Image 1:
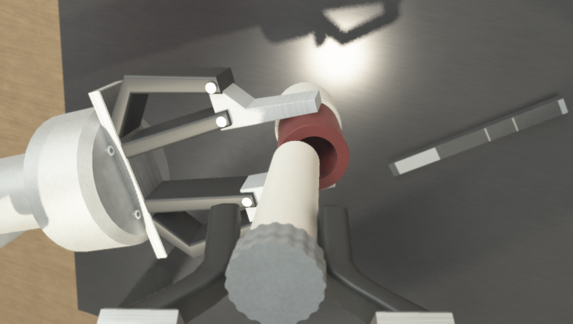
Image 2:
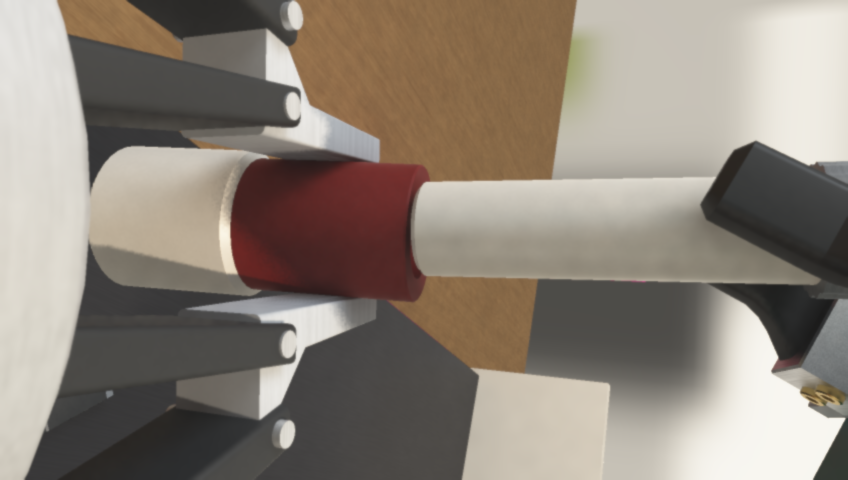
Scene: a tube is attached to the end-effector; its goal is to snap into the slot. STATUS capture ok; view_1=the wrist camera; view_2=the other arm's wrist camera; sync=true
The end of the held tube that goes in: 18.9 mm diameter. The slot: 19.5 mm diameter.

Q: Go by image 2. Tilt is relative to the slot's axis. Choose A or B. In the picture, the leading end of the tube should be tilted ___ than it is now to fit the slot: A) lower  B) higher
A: B
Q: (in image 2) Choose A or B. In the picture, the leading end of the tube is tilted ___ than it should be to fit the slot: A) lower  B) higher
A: A
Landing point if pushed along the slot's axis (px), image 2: [413, 228]
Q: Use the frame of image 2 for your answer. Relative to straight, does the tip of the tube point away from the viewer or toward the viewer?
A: away
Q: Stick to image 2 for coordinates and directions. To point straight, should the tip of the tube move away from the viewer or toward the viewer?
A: toward
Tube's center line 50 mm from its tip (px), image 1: [285, 223]
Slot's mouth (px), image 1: [313, 158]
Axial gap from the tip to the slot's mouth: 2 mm
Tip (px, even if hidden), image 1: [295, 162]
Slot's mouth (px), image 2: [420, 233]
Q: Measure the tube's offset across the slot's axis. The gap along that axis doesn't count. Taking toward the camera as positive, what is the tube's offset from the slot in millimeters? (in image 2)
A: 7 mm
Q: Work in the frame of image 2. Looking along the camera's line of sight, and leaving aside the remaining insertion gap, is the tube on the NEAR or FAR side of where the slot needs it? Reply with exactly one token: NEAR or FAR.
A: NEAR
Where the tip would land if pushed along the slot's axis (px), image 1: [295, 160]
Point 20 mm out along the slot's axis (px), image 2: [514, 239]
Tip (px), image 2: [422, 228]
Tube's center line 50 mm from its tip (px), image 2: [687, 229]
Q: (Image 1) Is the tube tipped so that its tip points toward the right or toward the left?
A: Its tip points toward the right.
